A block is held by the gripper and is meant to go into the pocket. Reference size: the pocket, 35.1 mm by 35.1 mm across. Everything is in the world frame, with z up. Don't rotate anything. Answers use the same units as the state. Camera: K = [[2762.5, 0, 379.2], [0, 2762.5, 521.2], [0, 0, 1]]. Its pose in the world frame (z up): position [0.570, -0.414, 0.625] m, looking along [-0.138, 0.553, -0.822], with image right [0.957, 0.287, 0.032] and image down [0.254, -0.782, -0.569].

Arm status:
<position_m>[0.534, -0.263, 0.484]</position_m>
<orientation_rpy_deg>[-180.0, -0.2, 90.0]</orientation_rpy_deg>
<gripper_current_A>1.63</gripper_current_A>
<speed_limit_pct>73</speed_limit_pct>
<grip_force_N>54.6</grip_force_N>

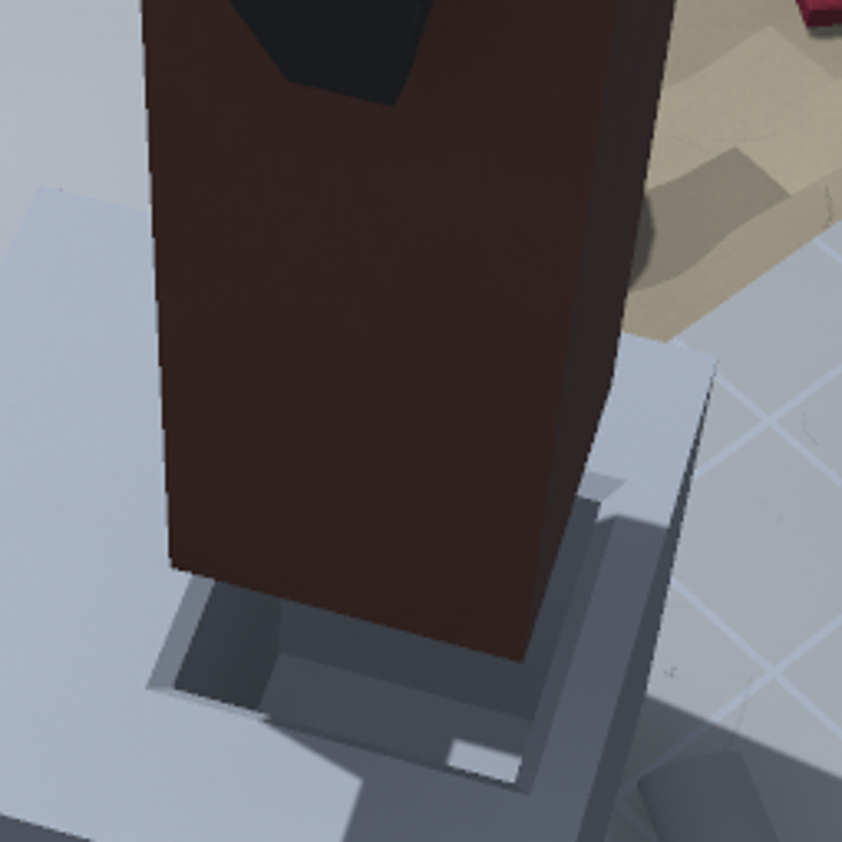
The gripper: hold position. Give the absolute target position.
[0.534, -0.263, 0.484]
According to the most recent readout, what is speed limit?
73%
